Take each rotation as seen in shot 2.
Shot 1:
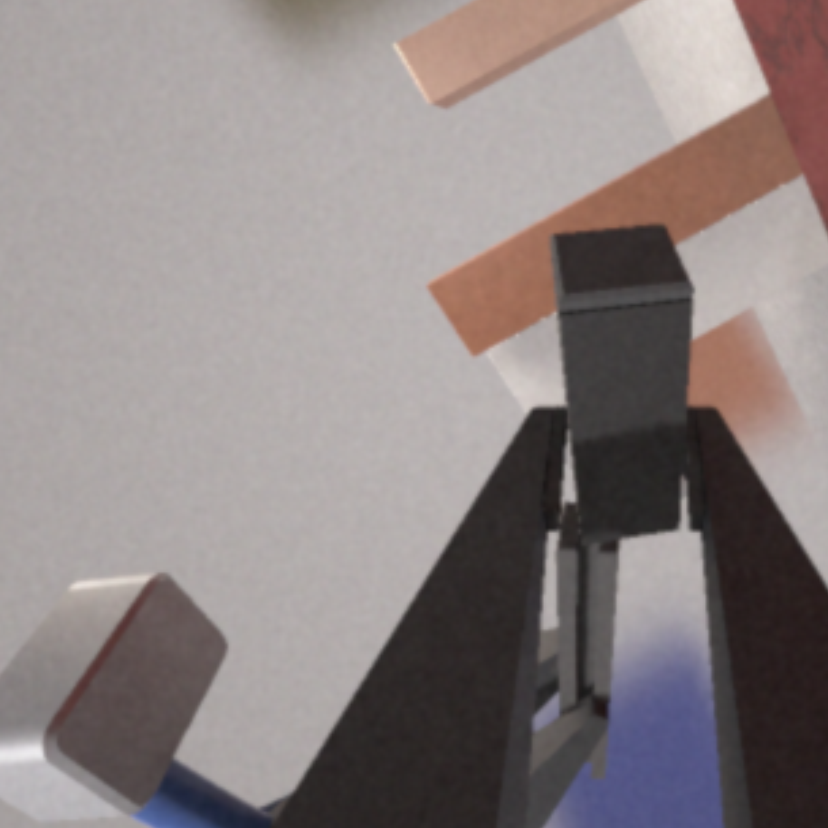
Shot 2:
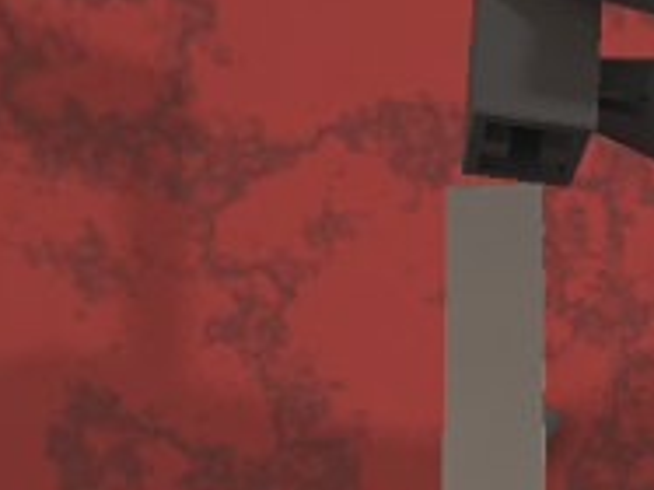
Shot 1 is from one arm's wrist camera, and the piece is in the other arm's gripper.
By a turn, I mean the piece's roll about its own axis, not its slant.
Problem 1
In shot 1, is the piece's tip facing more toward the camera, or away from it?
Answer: Toward
